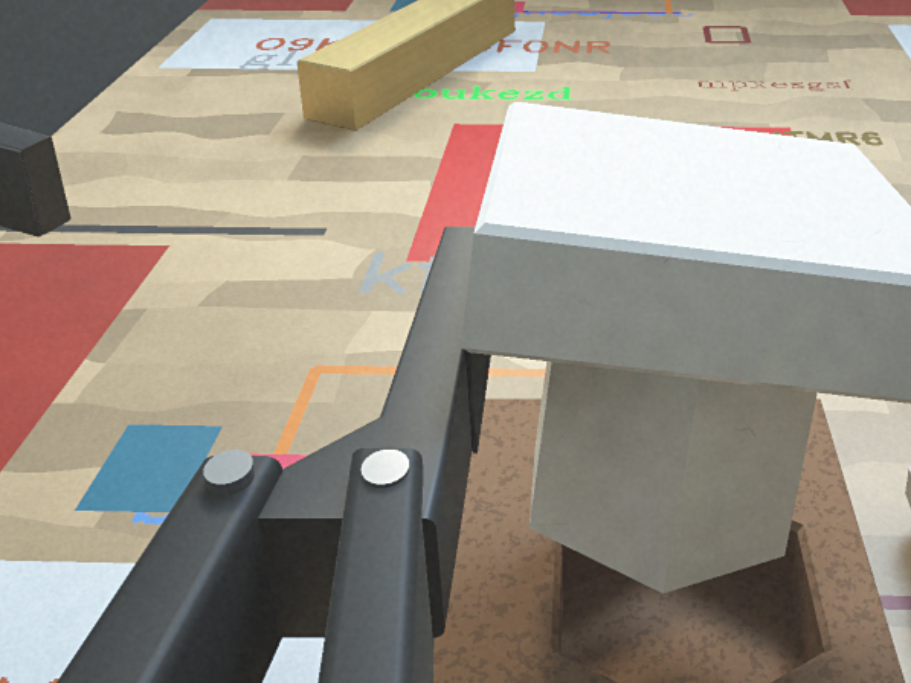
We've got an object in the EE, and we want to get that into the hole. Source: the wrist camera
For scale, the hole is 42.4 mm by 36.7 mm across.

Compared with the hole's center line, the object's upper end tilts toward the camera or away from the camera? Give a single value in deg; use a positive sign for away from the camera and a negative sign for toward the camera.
11
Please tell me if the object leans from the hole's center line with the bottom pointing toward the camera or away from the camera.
Toward
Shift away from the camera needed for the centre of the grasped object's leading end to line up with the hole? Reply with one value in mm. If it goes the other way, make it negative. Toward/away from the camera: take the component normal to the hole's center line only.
-3
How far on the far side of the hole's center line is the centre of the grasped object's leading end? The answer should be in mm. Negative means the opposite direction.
3
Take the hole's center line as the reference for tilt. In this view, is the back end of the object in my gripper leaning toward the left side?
No
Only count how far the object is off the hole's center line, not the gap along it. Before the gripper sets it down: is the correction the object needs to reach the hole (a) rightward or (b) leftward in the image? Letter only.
a
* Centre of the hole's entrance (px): [685, 583]
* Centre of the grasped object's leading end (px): [652, 497]
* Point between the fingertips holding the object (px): [692, 275]
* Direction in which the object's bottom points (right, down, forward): [-0.13, 0.96, 0.23]
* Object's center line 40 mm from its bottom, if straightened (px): [659, 262]
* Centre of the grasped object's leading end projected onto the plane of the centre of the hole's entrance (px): [650, 561]
